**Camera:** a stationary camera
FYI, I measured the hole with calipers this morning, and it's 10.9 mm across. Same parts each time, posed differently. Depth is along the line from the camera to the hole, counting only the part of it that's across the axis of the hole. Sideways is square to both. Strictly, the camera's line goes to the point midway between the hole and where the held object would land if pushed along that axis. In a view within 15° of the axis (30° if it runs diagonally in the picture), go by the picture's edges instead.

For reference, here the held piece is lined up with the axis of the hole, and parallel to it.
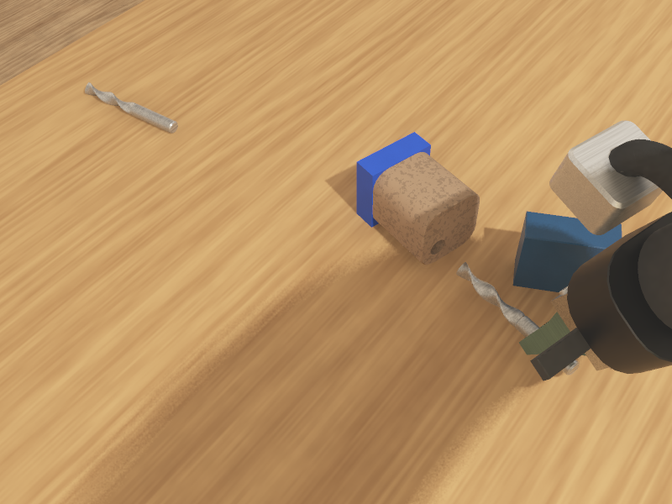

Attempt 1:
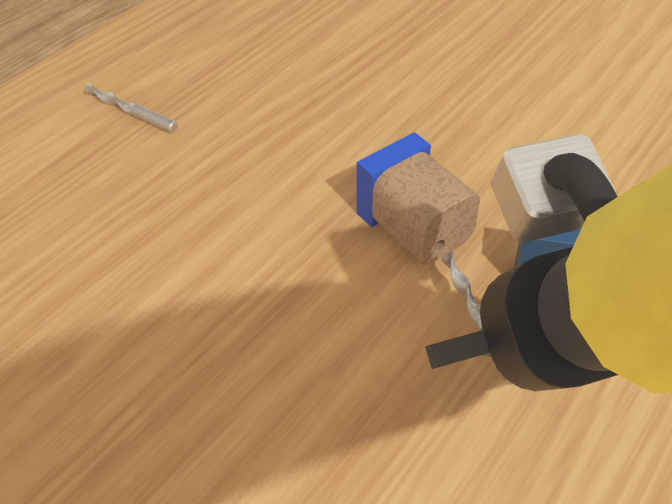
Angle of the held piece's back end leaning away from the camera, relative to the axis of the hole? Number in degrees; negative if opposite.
-9

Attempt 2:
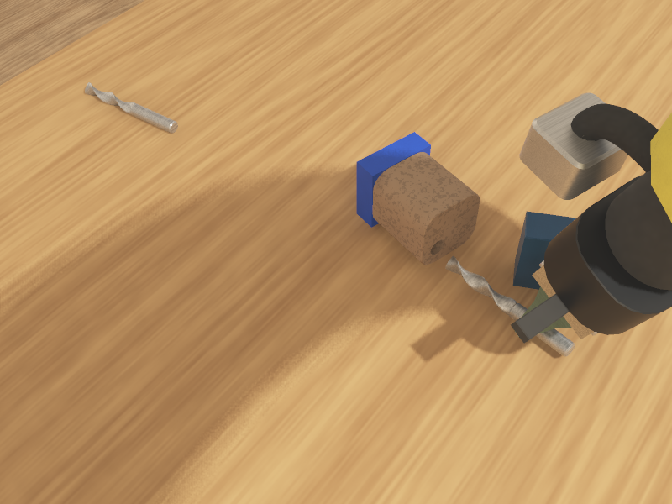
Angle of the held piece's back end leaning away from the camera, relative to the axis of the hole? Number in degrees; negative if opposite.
3

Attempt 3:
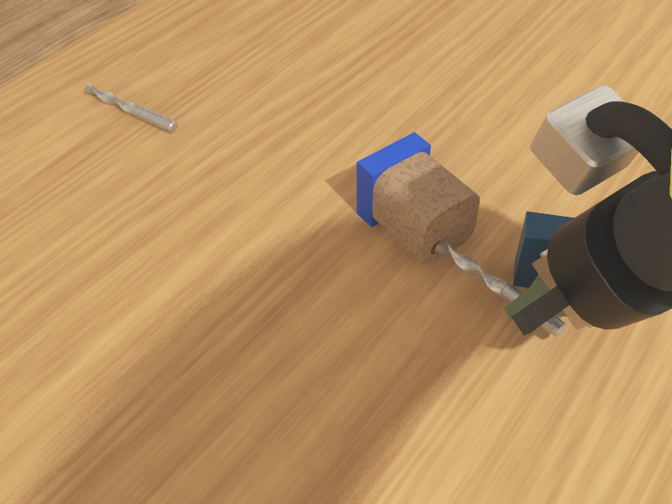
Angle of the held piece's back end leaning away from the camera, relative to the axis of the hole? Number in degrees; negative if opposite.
6

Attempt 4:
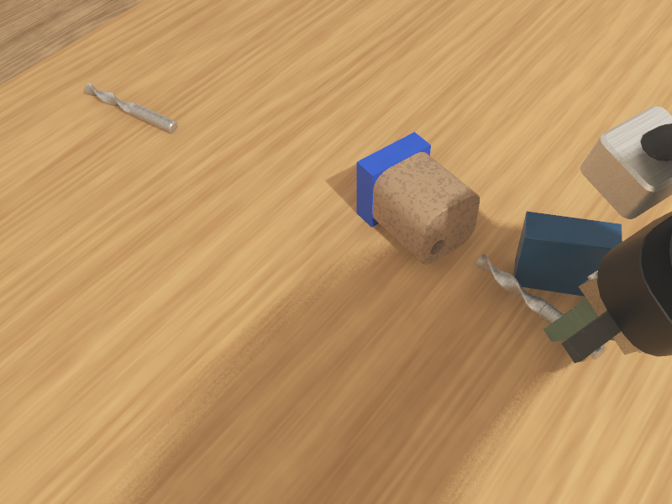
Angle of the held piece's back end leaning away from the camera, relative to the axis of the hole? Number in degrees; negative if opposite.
2

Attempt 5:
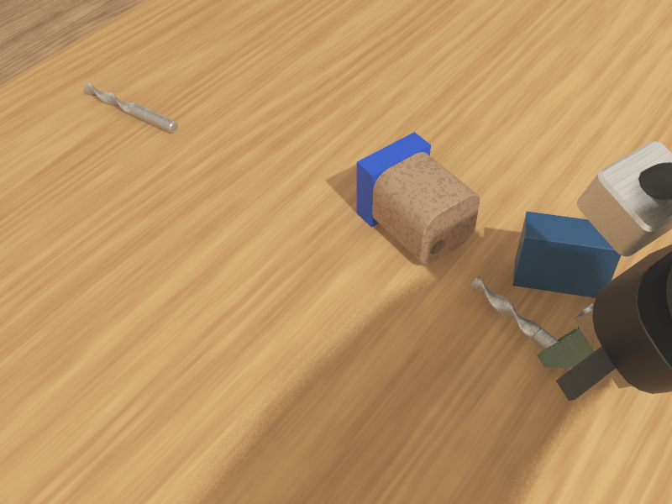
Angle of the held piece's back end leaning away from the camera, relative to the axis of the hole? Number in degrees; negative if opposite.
1

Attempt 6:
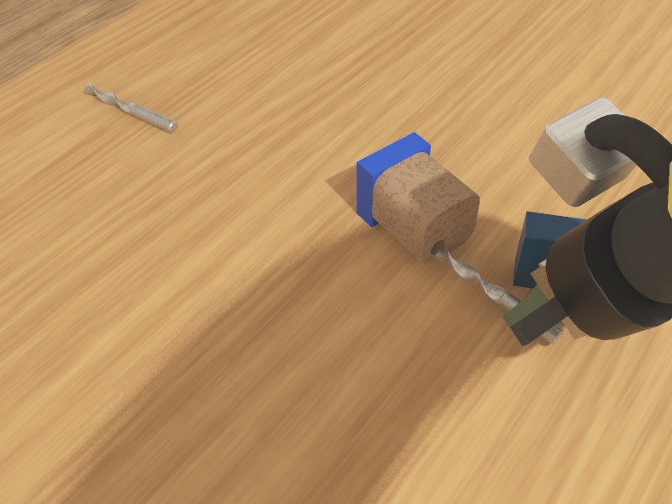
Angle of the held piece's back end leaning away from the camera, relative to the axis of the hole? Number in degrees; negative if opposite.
4

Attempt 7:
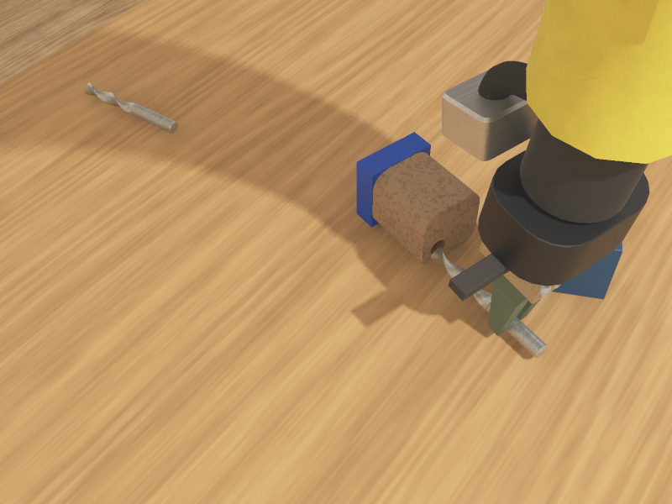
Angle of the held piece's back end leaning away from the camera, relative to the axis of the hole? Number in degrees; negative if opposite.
1
